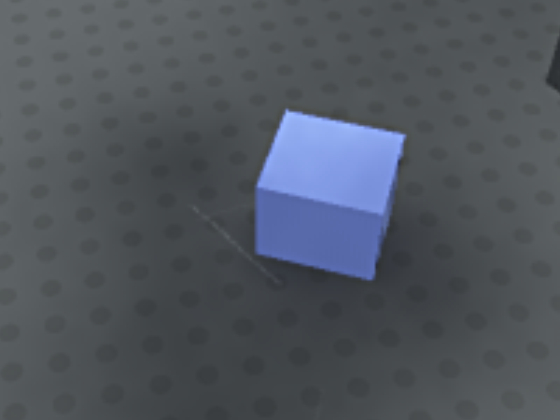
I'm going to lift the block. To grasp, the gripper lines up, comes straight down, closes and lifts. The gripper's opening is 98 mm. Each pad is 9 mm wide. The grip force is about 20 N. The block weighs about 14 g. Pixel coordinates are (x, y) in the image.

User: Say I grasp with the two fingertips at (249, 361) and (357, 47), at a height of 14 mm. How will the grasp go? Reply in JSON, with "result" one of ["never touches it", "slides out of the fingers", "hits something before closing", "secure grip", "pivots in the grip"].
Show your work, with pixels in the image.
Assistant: Way in: clear.
The fingers overlap it by 9 mm from their tips.
Width at the pads: 24 mm
Once gripped, the pads press on it head-on.
Weight: about 14 g
Center of mass: (329, 195), 4 mm horizontally from the middle of where it's gripped
The pads can hold that.
Answer: {"result": "secure grip"}
